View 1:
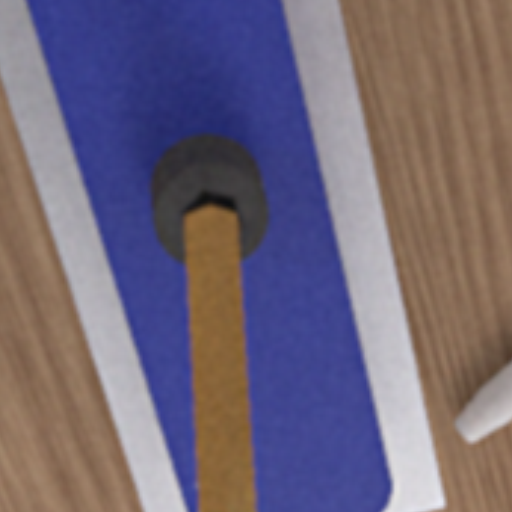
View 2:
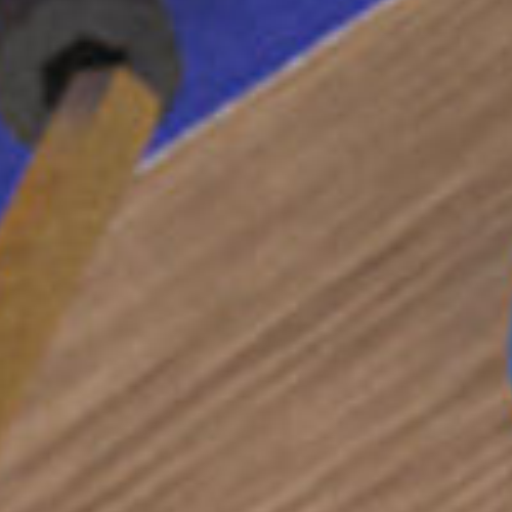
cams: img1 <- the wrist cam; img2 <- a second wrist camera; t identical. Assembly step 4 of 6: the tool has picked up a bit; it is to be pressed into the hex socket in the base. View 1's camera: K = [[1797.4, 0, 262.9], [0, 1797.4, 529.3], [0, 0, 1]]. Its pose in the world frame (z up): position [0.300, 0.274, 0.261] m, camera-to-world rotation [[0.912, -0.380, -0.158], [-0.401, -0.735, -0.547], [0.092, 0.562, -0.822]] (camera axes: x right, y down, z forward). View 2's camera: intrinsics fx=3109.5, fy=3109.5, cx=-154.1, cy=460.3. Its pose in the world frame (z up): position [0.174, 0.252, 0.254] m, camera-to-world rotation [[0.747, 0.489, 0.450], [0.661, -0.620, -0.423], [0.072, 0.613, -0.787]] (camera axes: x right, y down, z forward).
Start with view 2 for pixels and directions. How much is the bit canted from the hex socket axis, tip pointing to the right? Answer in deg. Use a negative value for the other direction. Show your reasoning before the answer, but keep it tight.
Tip at [117, 100]
20 mm back along its center line: [22, 288]
If it were straight, that would be at [159, 259]
The difference has a component of 140.8 px to the left
At about 15.16 px/mm, that's 140.8 / 15.16 = 9.3 mm
Its back end leans asin(9.3 / 20) = 28° that way, so its tip points to the right
=> 28
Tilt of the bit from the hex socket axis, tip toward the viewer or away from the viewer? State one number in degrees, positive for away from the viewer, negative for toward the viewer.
-4
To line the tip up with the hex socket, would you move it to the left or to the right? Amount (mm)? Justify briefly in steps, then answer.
Tip at [117, 100], hex socket at [87, 81]
Gap along the axis ≈ 4.5 mm
Pushed straight in, it lands at [108, 67]
Its miss has a component of 23.3 px to the right
Scale that way ≈ 13.98 px/mm
Offset = 23.3 / 13.98 = 1.7 mm
=> Left, 1.7 mm
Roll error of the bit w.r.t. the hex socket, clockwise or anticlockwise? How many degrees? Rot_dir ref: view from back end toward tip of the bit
Clockwise, 12 degrees
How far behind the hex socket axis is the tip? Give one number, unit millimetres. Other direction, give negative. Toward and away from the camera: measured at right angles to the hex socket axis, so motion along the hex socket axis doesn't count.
-0.7
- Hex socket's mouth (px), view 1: [211, 219]
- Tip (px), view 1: [210, 221]
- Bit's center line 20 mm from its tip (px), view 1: [218, 364]
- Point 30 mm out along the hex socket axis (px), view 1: [230, 337]
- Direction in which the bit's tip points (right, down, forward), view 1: [-0.06, -0.88, 0.46]
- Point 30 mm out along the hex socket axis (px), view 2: [149, 321]
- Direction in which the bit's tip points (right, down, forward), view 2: [0.37, -0.70, 0.61]
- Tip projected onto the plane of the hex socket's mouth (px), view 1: [208, 205]
